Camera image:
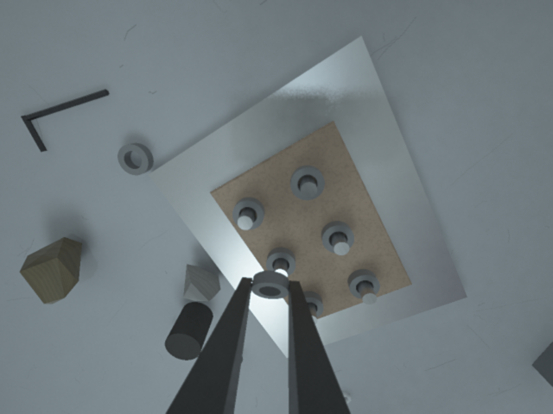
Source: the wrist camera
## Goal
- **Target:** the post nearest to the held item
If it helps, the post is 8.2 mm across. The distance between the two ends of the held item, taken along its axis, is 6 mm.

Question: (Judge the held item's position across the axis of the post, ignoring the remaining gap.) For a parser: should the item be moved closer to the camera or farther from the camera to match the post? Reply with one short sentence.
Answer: It should be moved farther from the camera.
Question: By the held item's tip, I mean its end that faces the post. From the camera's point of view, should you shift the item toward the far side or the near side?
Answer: The far side
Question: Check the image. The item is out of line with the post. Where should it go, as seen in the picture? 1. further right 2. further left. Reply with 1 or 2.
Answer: 1
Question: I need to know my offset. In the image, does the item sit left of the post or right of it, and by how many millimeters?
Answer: Left of it, 4.8 mm
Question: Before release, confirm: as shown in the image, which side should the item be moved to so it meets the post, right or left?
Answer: Right
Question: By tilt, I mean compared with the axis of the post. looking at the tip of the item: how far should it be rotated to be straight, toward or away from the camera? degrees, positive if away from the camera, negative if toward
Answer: +25°
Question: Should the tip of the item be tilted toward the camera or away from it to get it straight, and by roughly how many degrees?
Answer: Away from the camera, 25°
